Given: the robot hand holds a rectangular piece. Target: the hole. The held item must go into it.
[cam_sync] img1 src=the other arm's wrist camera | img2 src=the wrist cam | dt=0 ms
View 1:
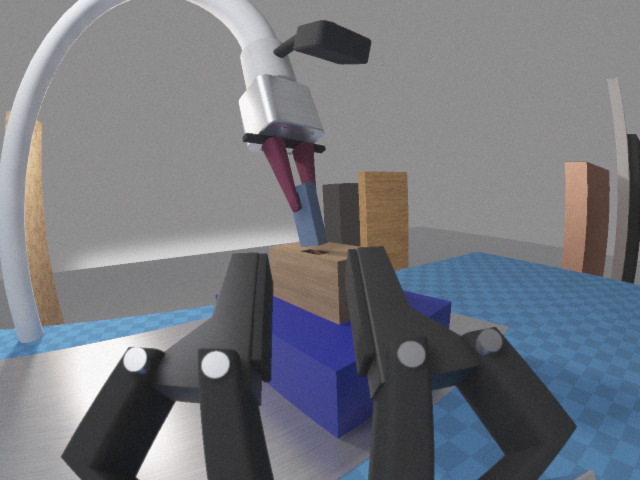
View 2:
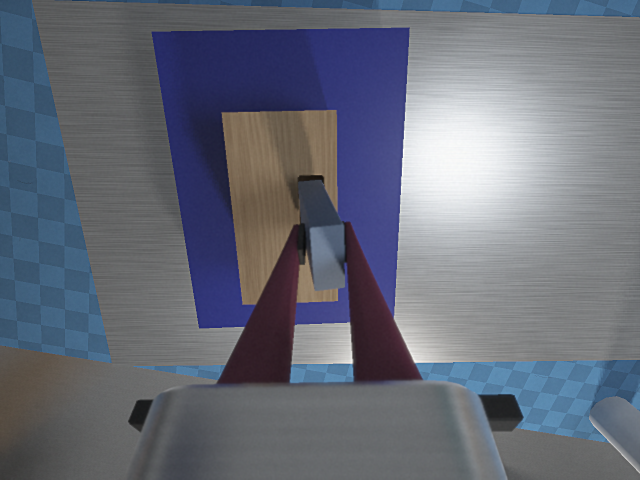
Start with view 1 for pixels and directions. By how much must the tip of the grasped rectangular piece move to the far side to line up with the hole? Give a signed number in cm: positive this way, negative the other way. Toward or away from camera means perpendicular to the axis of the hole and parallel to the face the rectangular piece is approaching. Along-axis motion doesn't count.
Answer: -0.07

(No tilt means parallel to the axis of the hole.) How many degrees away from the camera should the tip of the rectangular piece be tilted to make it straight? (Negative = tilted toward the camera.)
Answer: 3°

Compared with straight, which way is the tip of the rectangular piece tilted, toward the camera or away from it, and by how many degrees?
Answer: Toward the camera, 3°

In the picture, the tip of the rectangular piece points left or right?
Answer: right

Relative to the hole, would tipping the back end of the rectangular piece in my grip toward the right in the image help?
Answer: Yes
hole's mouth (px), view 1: (314, 251)
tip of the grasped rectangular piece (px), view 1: (314, 245)
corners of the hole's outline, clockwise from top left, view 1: (299, 251), (310, 248), (330, 252), (318, 255)
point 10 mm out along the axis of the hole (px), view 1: (314, 240)
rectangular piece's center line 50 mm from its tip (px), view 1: (301, 191)
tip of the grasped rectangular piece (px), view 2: (311, 205)
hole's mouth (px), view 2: (311, 202)
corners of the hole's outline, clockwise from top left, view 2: (297, 175), (323, 174), (324, 227), (300, 227)
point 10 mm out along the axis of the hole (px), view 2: (311, 205)
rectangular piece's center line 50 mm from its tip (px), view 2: (326, 252)
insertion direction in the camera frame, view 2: [-0.04, -0.31, 0.95]
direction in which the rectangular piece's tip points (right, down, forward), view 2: [-0.14, -0.44, 0.89]
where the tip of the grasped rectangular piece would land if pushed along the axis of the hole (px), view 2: (311, 203)
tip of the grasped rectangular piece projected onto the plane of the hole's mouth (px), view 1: (314, 251)
